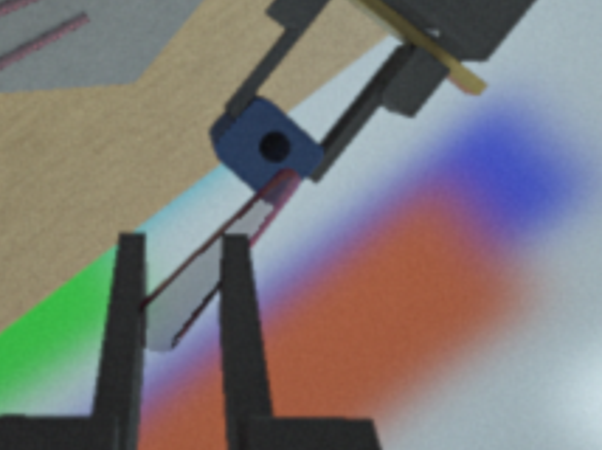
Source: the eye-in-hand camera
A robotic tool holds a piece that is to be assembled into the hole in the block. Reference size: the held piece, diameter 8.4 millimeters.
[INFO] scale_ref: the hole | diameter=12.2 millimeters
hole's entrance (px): (274, 147)
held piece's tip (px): (287, 180)
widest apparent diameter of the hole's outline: 33 px
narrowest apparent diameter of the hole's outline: 32 px
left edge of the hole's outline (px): (258, 147)
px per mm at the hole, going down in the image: 2.7
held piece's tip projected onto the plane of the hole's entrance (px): (274, 165)

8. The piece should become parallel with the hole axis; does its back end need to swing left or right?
right

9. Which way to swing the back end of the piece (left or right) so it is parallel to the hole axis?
right

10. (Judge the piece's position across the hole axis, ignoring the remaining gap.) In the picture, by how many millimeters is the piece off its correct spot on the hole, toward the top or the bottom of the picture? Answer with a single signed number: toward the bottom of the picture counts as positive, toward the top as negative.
+7.0 mm

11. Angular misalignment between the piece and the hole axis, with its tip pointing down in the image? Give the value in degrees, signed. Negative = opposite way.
-1.3

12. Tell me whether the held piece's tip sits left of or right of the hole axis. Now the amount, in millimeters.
left, 0.2 mm
